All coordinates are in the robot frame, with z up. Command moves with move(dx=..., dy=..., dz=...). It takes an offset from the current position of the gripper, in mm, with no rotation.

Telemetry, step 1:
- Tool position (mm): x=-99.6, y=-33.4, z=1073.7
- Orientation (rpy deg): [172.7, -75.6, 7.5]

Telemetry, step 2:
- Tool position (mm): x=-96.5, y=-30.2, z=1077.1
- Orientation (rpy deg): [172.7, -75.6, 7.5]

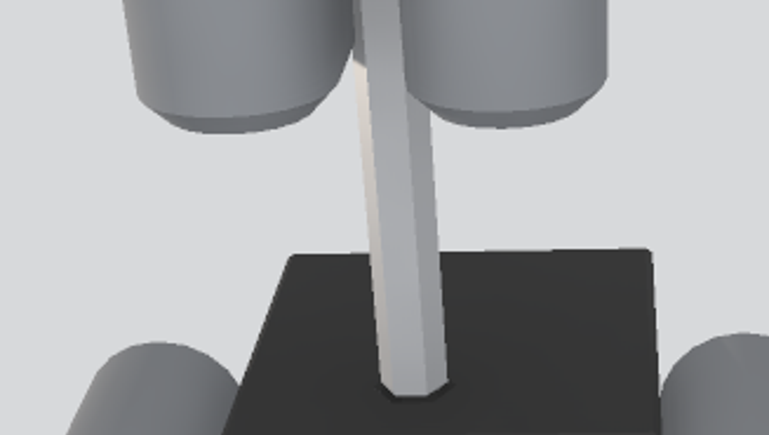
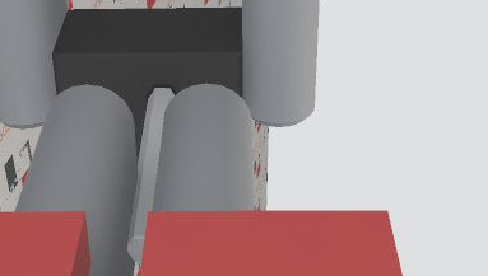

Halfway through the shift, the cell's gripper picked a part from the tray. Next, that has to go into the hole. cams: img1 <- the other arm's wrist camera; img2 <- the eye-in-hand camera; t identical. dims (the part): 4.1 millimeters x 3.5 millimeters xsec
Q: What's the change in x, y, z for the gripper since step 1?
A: x=3.1, y=3.2, z=3.4
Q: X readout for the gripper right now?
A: -96.5 mm
